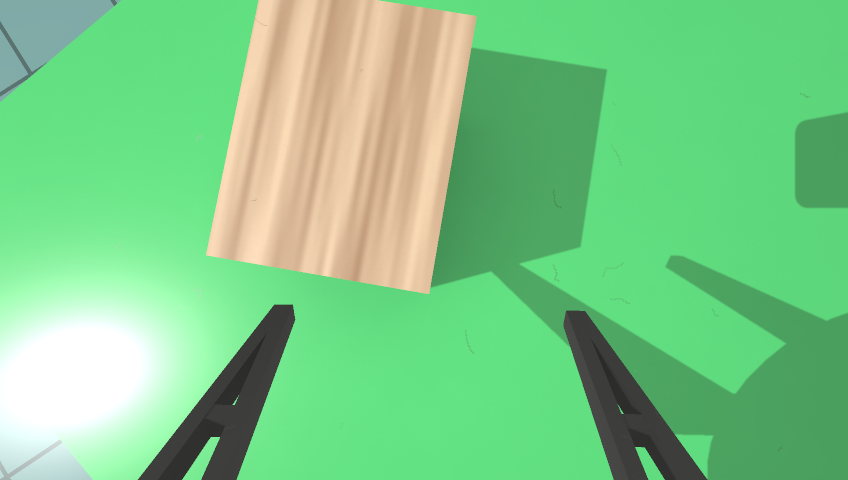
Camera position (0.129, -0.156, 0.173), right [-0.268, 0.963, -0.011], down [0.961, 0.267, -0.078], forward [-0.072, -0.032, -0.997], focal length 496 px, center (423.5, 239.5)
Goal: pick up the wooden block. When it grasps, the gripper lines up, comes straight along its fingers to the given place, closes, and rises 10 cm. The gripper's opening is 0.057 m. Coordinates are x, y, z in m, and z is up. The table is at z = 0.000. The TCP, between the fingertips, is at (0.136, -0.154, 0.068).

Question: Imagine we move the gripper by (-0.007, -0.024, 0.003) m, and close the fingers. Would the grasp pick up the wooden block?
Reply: No
